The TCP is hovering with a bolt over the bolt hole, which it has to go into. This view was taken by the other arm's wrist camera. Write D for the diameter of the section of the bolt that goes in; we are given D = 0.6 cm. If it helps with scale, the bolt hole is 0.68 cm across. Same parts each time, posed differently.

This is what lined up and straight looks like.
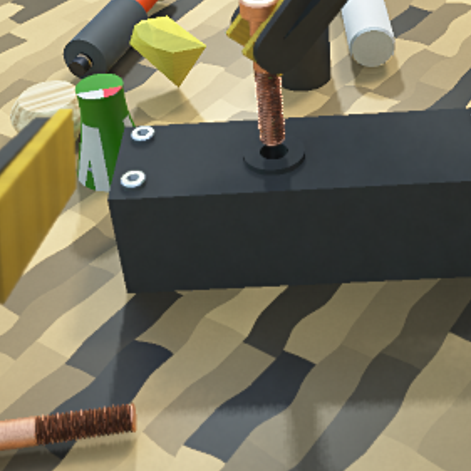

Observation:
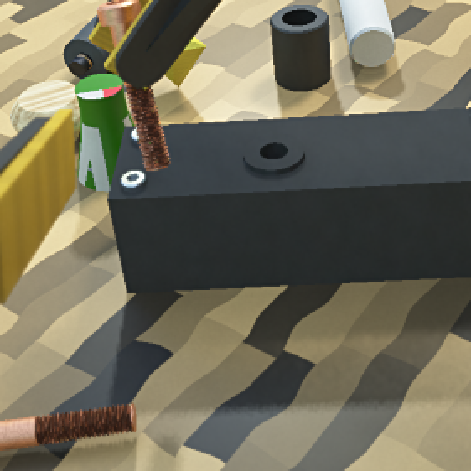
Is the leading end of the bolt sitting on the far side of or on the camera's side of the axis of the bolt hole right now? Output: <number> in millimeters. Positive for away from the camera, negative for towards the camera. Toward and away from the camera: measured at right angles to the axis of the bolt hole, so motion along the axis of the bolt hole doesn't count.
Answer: -8.8
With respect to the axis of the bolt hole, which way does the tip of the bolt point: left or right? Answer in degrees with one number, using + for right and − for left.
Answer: +5
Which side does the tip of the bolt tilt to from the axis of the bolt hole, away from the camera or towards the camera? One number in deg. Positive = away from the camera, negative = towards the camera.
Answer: -18

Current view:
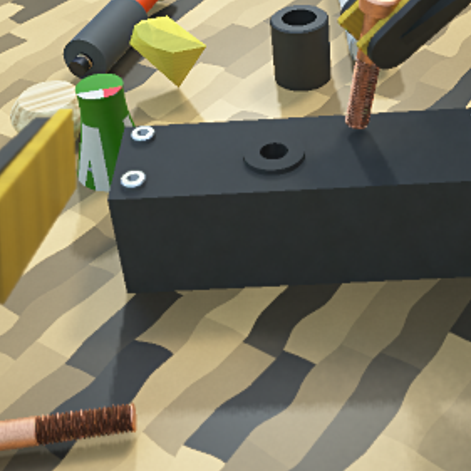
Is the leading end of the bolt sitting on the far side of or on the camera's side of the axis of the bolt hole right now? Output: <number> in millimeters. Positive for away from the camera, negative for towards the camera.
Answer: +9.2
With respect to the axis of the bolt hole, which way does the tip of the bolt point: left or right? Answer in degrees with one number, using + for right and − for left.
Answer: -9
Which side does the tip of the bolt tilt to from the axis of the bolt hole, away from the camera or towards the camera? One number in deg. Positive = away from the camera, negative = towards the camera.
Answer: +6

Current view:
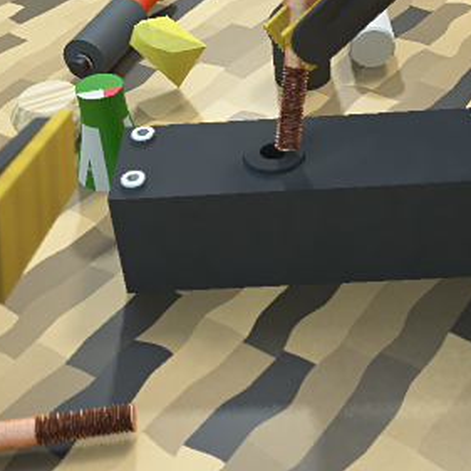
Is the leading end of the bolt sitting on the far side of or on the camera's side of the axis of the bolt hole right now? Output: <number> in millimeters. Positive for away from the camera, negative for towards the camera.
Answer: -1.8
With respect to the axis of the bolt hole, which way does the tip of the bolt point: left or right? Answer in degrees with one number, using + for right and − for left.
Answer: -11
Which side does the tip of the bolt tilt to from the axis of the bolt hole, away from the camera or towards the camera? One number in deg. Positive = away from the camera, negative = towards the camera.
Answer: -18

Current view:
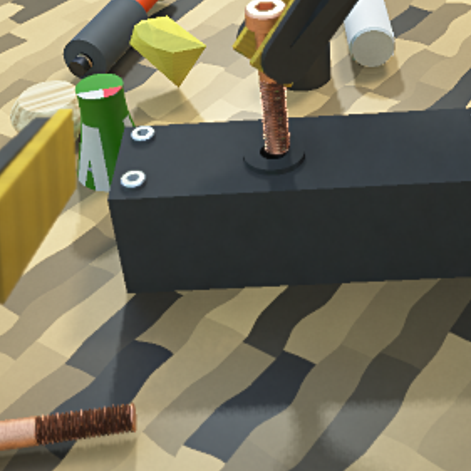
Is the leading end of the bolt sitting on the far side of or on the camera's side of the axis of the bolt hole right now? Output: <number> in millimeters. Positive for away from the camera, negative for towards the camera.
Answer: +1.0
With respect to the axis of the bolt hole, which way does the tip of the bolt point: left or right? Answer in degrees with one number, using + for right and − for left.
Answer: 0
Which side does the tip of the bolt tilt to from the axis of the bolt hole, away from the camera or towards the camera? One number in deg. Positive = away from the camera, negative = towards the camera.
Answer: 0

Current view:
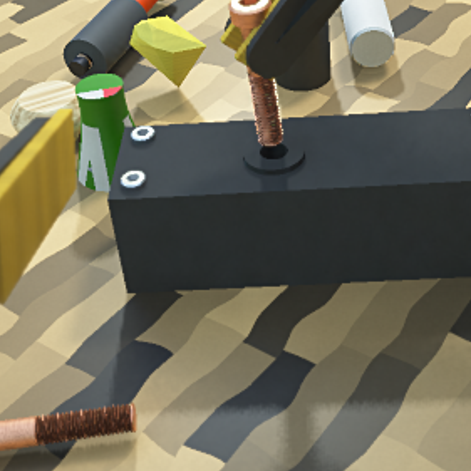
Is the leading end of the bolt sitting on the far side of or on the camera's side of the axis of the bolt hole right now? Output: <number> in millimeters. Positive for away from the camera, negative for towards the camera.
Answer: +2.0
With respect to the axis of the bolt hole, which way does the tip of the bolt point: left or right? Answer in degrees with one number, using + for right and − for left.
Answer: +3
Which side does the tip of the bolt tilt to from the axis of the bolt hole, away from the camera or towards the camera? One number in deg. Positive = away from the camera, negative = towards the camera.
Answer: +2

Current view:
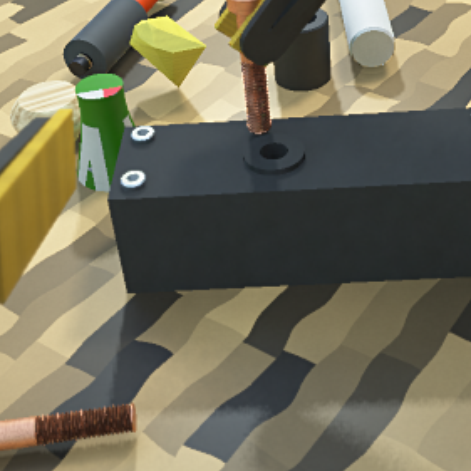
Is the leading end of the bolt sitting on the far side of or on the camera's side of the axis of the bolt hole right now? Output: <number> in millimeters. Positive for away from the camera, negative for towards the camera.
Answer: +10.2
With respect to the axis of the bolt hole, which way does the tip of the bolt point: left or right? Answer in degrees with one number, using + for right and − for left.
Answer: 0
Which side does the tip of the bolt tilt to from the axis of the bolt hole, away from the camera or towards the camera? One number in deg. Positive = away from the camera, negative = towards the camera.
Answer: 0

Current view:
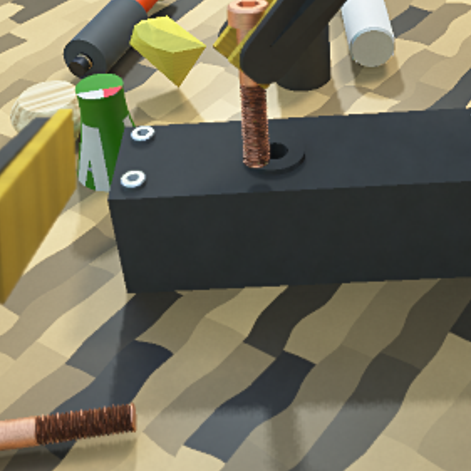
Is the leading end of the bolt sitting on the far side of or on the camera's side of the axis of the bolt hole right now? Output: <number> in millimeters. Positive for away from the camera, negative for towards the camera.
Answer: -7.7
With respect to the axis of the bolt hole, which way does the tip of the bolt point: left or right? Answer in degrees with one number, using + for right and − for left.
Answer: -2
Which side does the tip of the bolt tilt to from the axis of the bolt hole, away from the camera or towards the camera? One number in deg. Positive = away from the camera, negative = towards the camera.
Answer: -9
